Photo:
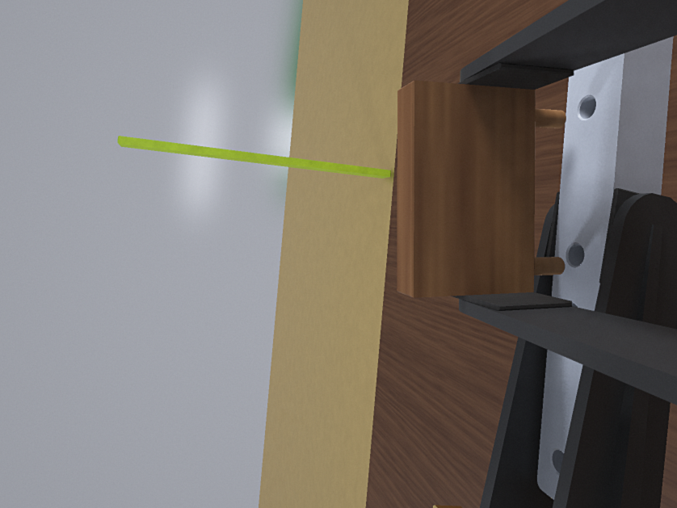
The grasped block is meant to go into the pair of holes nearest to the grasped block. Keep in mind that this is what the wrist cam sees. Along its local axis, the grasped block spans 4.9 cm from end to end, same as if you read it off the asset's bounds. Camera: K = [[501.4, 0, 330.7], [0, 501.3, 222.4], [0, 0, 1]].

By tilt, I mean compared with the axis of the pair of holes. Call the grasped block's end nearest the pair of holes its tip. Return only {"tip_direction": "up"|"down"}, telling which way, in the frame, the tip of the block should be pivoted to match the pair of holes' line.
{"tip_direction": "down"}
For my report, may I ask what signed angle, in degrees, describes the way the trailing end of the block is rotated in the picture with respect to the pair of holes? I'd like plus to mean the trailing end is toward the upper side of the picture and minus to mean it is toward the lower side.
-5°
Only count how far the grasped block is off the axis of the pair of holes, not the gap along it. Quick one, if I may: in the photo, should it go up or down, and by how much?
Up, 4.0 mm
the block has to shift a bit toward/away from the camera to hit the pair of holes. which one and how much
toward, 2.5 mm
